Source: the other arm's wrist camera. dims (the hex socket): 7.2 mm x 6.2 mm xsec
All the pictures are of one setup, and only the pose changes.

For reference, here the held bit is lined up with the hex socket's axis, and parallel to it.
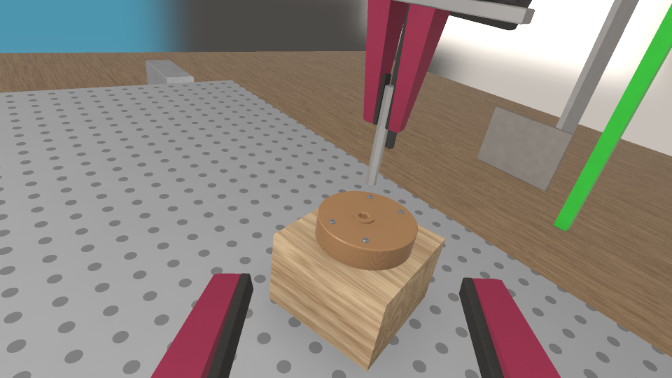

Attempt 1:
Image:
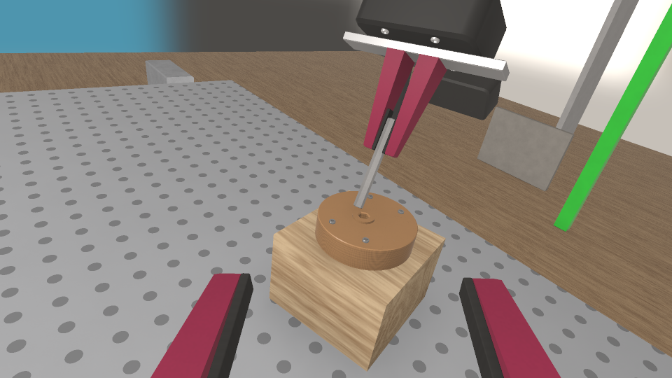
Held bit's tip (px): (357, 206)
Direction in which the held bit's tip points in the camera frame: [-0.36, 0.93, 0.10]

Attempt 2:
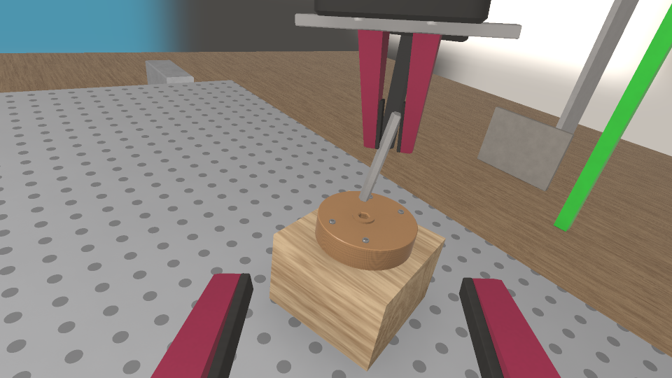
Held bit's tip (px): (363, 199)
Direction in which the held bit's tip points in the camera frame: [-0.27, 0.78, 0.57]

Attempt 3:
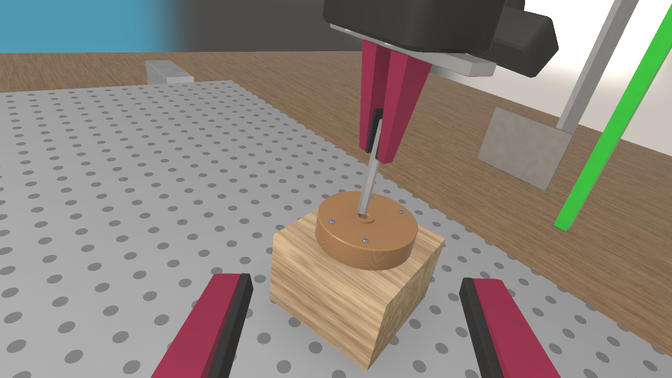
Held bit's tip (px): (361, 212)
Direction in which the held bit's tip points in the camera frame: [-0.21, 0.92, 0.34]

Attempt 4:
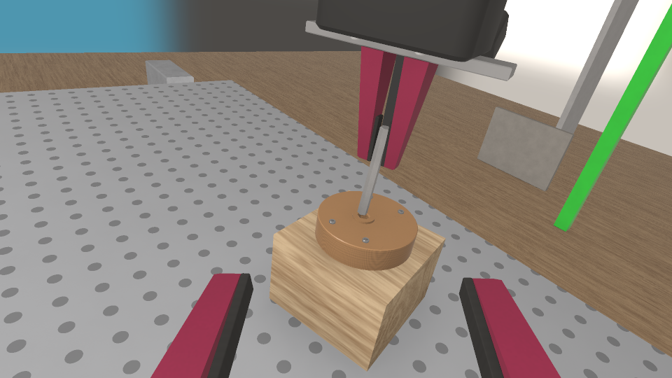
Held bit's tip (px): (362, 212)
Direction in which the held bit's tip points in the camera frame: [-0.18, 0.82, 0.54]

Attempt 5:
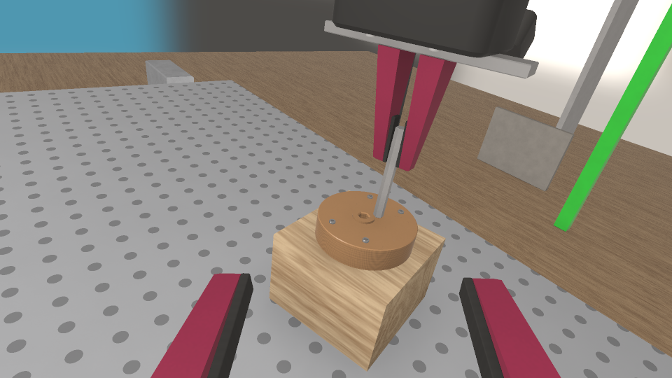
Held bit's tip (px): (378, 215)
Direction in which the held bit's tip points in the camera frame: [-0.16, 0.84, 0.53]

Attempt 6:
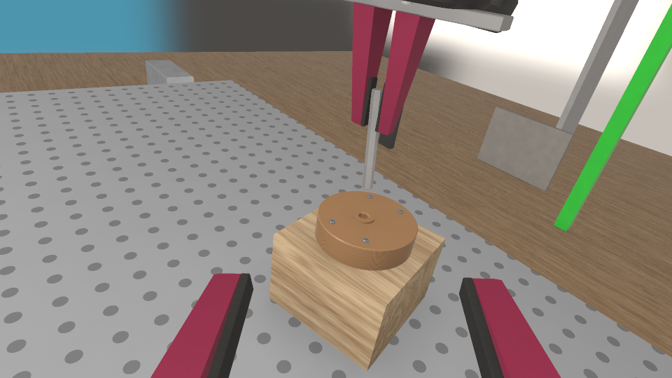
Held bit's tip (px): (367, 187)
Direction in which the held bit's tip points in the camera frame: [-0.06, 0.89, 0.45]

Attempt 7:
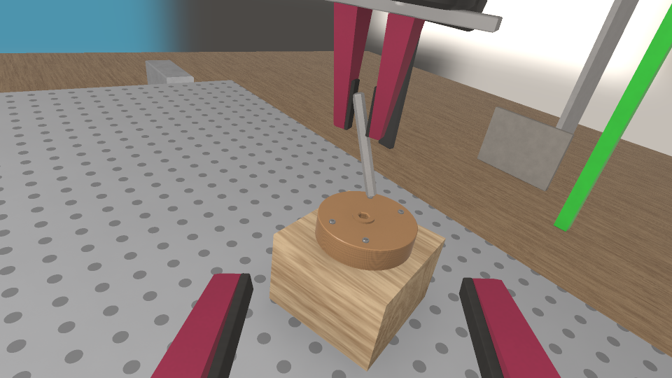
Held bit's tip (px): (371, 194)
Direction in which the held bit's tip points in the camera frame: [0.16, 0.90, 0.41]
